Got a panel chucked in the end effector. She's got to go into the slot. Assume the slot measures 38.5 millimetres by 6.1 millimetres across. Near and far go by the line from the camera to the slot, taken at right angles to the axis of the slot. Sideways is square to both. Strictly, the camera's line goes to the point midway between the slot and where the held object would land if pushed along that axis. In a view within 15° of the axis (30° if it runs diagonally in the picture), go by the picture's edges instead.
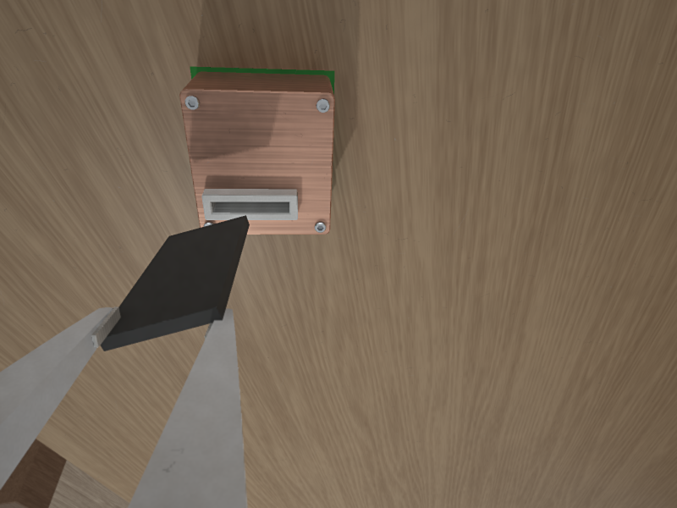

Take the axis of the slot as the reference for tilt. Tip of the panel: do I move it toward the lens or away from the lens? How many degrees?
Toward the lens, 9°

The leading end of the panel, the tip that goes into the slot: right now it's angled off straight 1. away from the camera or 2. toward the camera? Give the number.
1

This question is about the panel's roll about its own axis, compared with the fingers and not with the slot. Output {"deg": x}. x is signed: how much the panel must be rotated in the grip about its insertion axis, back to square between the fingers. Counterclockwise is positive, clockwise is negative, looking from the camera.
{"deg": -16}

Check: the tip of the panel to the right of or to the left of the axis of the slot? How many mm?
left, 16 mm

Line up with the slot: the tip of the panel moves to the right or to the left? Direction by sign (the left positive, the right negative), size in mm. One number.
-16

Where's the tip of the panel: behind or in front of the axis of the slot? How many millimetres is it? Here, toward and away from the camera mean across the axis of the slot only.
behind, 7 mm

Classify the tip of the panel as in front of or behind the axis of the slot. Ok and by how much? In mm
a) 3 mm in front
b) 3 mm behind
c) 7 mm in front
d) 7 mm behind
d

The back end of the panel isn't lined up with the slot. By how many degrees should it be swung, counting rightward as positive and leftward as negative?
+3°

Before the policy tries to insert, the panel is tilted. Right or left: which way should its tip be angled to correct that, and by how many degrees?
Left, 3 degrees

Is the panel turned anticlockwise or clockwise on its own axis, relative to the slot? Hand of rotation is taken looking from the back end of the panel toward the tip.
anticlockwise
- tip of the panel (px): (209, 230)
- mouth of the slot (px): (250, 208)
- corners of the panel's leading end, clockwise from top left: (169, 235), (246, 215), (249, 224), (173, 245)
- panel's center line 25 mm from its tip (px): (198, 252)
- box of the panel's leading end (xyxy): [169, 215, 249, 245]
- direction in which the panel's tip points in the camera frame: [-0.08, -0.42, 0.91]
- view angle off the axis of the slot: 28°
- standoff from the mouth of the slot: 19 mm
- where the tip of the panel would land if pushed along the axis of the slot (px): (215, 211)
